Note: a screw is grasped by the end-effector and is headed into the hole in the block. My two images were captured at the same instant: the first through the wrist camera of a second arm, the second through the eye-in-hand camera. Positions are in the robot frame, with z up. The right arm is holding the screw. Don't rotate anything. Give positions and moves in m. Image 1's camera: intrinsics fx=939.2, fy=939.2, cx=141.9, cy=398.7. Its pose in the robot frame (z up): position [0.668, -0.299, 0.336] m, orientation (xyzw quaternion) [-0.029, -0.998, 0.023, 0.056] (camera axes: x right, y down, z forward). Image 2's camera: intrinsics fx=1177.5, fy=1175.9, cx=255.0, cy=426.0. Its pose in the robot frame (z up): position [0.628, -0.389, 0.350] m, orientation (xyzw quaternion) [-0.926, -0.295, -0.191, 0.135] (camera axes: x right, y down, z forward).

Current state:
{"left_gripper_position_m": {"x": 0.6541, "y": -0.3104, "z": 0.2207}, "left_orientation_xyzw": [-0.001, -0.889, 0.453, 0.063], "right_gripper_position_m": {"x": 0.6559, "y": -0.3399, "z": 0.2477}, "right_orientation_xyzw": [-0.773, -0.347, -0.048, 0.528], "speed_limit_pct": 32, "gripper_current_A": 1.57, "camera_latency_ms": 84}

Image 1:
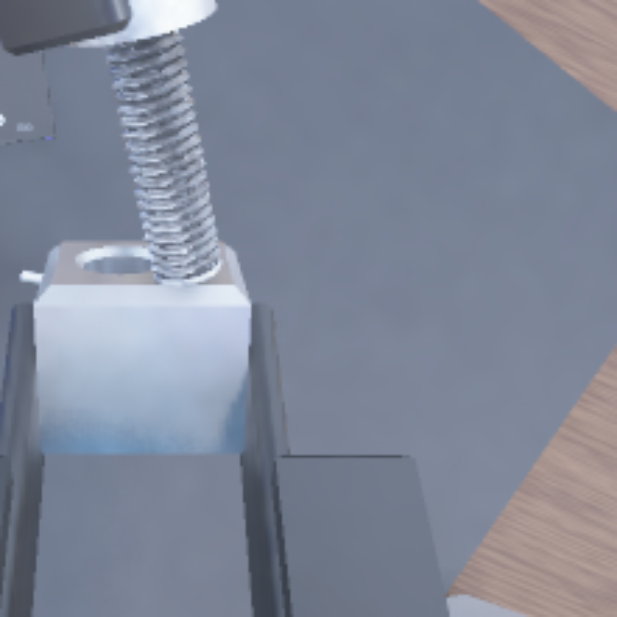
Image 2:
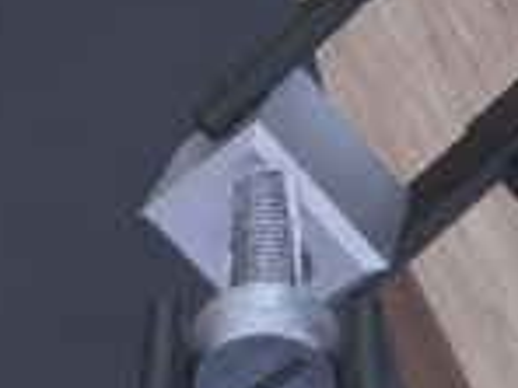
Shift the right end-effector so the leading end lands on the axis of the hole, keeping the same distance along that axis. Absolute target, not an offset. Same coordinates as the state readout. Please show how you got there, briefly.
Now at {"x": 0.6559, "y": -0.3399, "z": 0.2477}
Move by {"x": 0.0066, "y": -0.0038, "z": -0.0071}
x: 0.6559 + 0.0066 = 0.6625
y: -0.3399 - 0.0038 = -0.3437
z: 0.2477 - 0.0071 = 0.2406
So: {"x": 0.6625, "y": -0.3437, "z": 0.2406}
